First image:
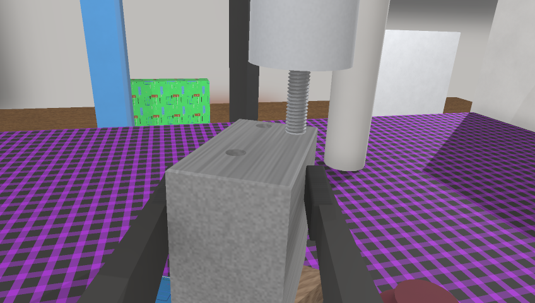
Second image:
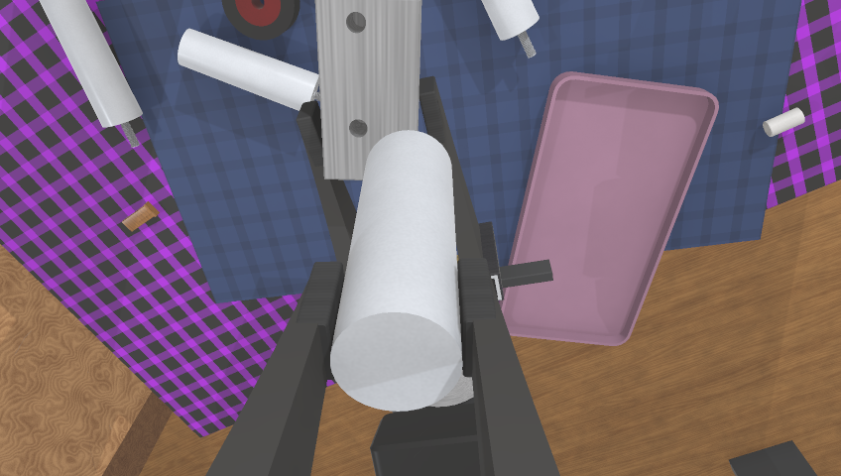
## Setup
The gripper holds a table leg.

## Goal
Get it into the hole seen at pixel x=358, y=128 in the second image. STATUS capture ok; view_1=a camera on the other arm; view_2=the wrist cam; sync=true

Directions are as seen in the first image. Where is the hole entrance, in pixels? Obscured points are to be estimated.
(235, 152)

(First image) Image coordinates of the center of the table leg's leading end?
(295, 131)

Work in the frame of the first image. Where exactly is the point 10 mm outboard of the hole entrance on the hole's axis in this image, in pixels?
(236, 121)

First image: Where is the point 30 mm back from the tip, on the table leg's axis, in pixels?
(303, 17)

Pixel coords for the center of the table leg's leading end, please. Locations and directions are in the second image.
(410, 149)

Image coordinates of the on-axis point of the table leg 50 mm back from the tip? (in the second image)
(405, 219)

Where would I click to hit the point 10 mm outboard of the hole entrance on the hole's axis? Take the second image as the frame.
(355, 136)

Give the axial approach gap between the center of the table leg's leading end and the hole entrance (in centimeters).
0.99 cm

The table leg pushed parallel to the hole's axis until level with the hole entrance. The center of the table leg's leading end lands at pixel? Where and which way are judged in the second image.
(410, 140)

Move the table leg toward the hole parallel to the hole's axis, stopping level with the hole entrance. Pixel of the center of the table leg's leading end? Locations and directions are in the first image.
(292, 164)

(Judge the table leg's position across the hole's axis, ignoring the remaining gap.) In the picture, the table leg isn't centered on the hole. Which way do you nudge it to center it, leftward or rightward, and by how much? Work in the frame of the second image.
Leftward, 19.1 mm

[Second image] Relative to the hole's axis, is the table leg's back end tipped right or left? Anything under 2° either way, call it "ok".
ok

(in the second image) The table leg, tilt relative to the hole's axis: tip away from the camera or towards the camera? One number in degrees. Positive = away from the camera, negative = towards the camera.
-4

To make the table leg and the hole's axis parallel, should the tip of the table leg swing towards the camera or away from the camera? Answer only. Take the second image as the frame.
Away
